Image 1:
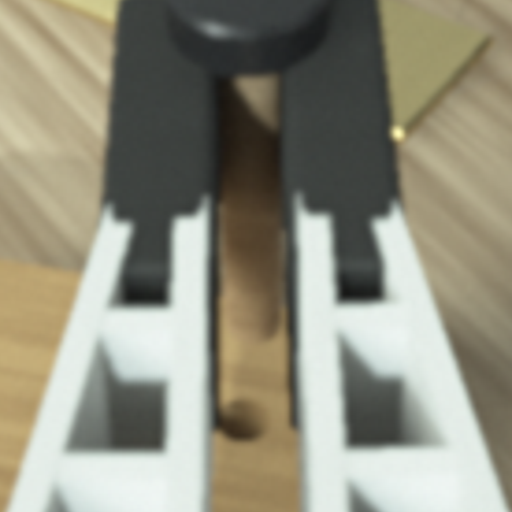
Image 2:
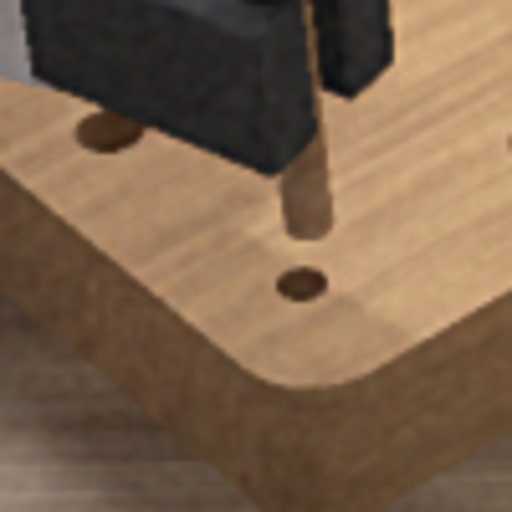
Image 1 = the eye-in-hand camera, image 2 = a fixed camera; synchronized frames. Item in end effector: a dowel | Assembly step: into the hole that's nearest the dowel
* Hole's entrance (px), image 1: (243, 420)
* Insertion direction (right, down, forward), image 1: [0.07, 0.77, 0.63]
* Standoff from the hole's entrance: 10.7 mm
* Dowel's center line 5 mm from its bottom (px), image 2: (305, 188)
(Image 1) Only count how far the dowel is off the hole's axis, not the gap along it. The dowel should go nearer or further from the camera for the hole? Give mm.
Nearer, 2.7 mm.
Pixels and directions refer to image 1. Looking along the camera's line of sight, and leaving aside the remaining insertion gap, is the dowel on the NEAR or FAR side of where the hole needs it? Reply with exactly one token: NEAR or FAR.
FAR
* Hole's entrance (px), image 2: (302, 284)
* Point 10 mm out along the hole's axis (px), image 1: (238, 350)
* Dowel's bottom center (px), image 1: (253, 322)
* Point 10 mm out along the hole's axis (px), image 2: (296, 212)
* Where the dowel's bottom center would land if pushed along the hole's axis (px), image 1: (258, 397)
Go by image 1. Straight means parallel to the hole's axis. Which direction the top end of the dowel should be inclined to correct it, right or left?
It should be inclined to the left.
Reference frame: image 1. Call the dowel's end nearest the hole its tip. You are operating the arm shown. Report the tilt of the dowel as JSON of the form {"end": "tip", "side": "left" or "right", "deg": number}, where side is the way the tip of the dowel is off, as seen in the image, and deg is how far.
{"end": "tip", "side": "left", "deg": 2}
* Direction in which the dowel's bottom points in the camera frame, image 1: [0.03, 0.77, 0.64]
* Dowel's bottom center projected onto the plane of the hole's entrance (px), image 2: (315, 301)
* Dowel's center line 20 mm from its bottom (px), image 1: (250, 161)
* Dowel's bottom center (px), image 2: (309, 224)
